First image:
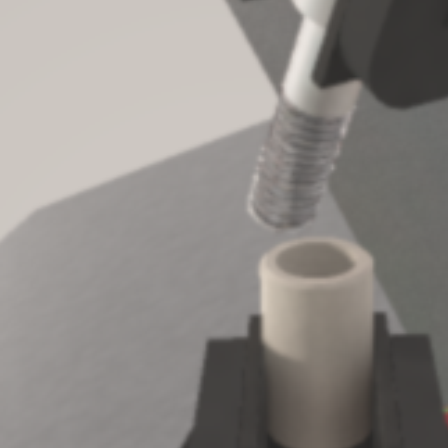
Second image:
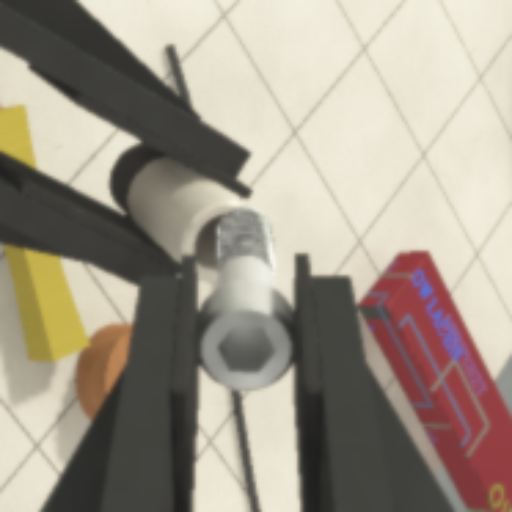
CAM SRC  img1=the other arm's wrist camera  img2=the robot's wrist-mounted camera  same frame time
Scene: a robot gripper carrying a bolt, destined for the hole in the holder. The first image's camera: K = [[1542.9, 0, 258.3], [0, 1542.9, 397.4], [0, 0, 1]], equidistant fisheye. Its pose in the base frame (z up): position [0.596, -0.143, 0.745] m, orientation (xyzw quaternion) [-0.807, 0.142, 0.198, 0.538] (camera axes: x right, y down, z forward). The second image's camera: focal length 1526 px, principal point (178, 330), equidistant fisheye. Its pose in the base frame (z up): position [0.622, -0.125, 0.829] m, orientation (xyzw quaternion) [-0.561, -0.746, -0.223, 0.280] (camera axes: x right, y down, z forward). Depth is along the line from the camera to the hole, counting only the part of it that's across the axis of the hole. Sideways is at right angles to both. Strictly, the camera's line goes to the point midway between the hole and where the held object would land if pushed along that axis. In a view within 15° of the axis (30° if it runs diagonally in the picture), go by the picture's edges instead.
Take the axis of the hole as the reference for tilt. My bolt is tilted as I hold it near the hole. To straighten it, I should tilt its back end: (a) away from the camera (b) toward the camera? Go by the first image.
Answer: a
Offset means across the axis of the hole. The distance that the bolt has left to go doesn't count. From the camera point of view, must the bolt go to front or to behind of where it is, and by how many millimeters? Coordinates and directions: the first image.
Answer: To behind, 2.2 mm
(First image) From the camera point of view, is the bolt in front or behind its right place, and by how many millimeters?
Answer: In front, 2.2 mm
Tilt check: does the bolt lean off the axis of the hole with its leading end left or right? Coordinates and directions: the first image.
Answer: left
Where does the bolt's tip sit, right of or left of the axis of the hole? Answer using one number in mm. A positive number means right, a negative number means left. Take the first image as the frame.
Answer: -3.0
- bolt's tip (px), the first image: (280, 210)
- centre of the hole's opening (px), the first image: (316, 259)
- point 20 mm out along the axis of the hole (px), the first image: (312, 42)
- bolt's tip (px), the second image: (245, 230)
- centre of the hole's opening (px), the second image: (223, 243)
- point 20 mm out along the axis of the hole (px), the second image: (305, 311)
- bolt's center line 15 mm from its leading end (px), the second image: (245, 289)
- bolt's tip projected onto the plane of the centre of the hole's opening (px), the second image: (223, 212)
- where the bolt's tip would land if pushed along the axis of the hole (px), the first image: (282, 271)
